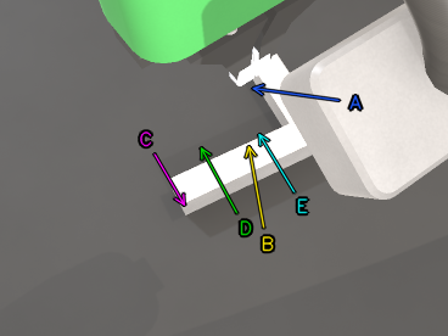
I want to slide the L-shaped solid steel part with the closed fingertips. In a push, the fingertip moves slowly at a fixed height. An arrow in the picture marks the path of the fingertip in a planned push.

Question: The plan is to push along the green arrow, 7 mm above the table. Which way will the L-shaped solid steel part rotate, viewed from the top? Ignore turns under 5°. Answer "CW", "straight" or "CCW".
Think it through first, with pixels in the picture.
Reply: The push goes from (236, 212) to (201, 148).
In the picture, it goes mostly up.
The center of mass is at (262, 138).
The push's line passes left of the center of mass.
Pushing up, left of the center of mass, turns it clockwise.
Answer: CW
